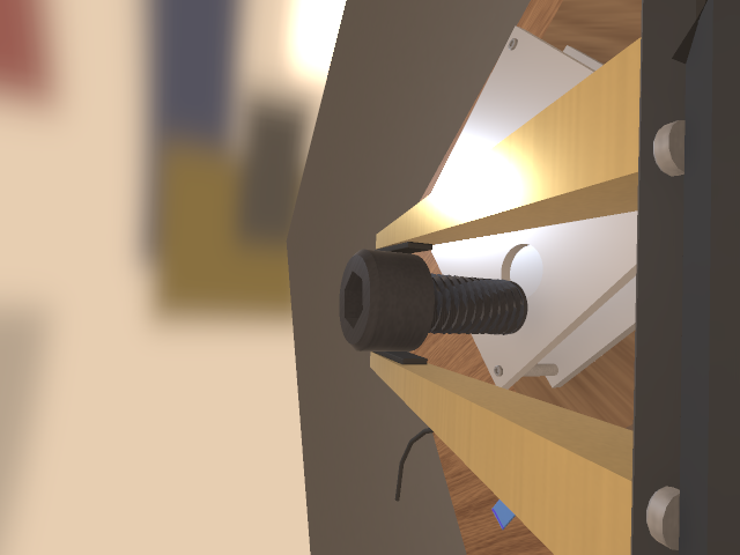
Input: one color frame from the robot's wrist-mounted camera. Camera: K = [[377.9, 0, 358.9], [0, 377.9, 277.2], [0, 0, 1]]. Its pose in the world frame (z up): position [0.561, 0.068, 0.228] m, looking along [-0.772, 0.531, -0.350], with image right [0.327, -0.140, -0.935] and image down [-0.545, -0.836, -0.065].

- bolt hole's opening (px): x=520, y=271
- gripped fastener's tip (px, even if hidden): x=508, y=307
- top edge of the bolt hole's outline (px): x=522, y=243
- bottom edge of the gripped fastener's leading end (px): x=506, y=332
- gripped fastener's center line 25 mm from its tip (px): x=449, y=304
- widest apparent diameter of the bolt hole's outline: 55 px
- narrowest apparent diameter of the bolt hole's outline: 41 px
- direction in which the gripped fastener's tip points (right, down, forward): [0.93, 0.07, 0.36]
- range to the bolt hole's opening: 15.6 cm
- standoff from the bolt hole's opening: 9 mm
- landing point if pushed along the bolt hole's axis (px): x=527, y=308
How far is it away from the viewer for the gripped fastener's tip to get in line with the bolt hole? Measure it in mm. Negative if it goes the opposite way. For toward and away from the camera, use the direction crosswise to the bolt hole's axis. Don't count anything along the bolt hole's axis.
5
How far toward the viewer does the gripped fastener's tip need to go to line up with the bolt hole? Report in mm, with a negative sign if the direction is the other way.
-5
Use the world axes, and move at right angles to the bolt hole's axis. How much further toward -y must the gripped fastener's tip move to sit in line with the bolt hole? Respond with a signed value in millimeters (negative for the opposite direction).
-14
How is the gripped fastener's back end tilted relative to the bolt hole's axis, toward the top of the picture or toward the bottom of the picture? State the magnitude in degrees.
0°
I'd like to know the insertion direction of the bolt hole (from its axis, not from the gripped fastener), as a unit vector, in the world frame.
[0.00, 0.00, -1.00]
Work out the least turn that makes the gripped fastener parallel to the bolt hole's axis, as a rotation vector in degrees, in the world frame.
[0, 0, 0]
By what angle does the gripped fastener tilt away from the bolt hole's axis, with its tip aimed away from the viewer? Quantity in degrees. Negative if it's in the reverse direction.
0
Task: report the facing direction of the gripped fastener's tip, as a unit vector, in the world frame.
[-0.01, 0.00, -1.00]
